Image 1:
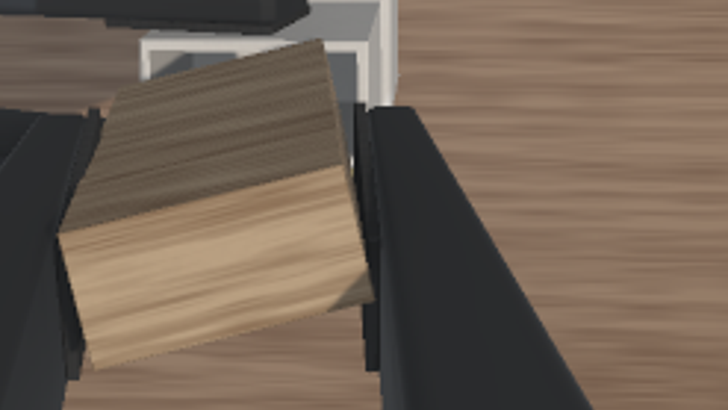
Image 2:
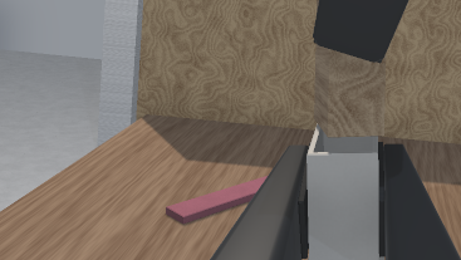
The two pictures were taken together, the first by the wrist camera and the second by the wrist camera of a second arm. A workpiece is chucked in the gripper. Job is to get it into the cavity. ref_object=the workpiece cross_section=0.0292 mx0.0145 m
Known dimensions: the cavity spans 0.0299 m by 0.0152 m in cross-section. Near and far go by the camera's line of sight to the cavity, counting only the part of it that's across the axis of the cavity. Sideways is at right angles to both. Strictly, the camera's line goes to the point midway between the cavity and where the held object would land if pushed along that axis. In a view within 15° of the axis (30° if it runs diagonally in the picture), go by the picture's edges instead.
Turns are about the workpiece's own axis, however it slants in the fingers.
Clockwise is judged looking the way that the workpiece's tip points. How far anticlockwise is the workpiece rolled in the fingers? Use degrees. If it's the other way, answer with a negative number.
12.6

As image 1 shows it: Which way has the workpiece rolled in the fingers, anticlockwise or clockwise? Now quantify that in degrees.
12.6 degrees anticlockwise

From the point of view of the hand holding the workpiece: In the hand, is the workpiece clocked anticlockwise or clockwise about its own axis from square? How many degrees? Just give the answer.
12.6 degrees anticlockwise
